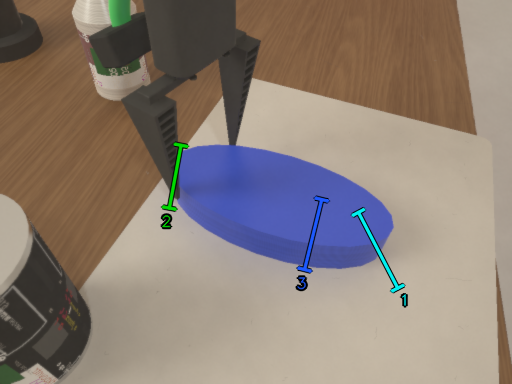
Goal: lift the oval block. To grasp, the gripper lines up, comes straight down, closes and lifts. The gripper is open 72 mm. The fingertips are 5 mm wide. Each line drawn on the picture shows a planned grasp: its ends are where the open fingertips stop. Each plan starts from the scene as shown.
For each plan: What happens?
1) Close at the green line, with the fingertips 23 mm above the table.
It slips out as the fingers close.
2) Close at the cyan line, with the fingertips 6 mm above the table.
A finger hits the oval block on the way in.
